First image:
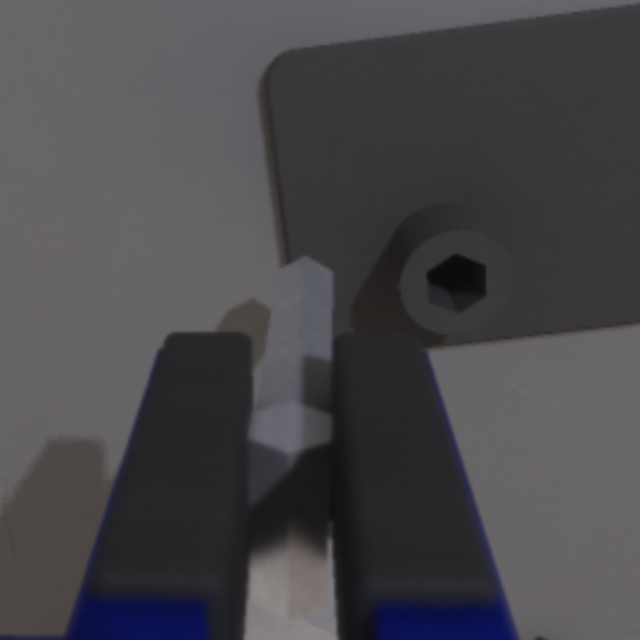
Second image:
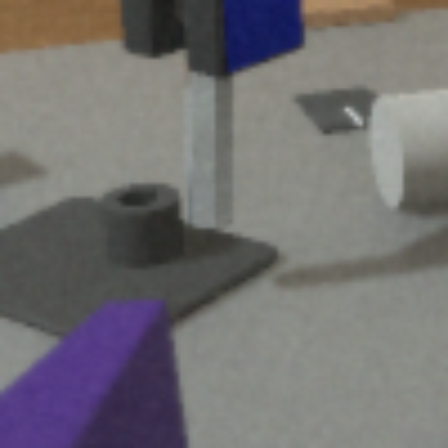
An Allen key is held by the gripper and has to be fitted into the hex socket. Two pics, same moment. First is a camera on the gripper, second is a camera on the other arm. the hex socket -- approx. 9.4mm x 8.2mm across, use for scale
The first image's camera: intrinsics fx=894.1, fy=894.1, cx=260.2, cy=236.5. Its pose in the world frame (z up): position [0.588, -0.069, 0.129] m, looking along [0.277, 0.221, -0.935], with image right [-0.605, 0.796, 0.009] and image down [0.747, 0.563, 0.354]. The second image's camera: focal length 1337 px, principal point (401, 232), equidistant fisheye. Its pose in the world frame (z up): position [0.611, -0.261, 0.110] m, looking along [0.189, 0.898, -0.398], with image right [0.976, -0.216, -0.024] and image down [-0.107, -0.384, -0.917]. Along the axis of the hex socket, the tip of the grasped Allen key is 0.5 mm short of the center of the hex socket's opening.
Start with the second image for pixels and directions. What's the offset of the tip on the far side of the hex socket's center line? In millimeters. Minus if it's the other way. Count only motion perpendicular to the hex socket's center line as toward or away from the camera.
-17
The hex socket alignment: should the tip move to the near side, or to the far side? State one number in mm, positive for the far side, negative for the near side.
17
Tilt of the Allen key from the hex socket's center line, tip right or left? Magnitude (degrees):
left, 4 degrees
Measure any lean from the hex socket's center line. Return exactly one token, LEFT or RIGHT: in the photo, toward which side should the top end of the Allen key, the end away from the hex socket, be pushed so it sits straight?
LEFT
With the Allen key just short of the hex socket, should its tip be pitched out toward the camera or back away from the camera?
Out toward the camera
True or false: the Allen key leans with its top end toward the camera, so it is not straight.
True
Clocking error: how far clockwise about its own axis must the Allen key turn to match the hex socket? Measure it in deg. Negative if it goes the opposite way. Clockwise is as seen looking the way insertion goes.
-7
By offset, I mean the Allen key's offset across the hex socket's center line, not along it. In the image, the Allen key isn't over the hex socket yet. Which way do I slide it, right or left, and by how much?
Left, 13 mm
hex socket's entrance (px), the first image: (456, 283)
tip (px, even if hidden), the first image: (305, 283)
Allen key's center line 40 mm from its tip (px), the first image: (291, 451)
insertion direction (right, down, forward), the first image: [-0.01, -0.35, 0.94]
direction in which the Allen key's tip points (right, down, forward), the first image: [0.08, -0.36, 0.93]
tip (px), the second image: (210, 221)
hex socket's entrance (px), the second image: (139, 197)
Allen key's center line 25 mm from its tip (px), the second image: (209, 95)
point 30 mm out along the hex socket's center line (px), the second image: (125, 50)
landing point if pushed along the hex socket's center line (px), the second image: (210, 224)
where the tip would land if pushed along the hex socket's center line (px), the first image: (305, 282)
